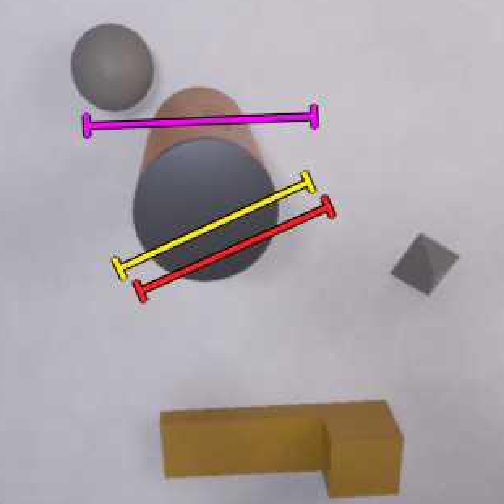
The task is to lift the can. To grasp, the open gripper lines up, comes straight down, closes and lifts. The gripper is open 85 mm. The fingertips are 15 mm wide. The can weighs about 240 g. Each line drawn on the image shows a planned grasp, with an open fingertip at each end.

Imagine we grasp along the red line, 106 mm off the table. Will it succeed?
No
